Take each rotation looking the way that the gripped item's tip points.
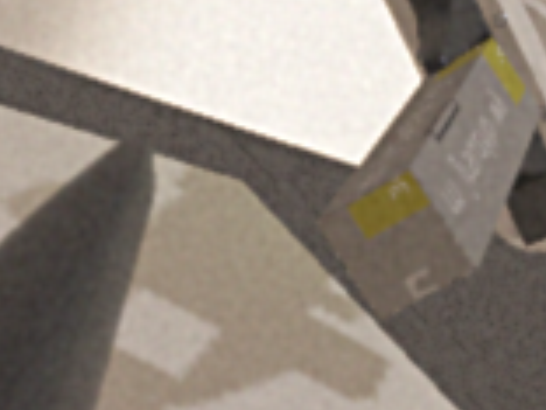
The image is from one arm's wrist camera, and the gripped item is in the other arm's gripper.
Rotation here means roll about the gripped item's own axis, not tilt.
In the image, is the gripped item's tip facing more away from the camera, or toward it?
toward

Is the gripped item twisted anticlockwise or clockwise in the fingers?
clockwise
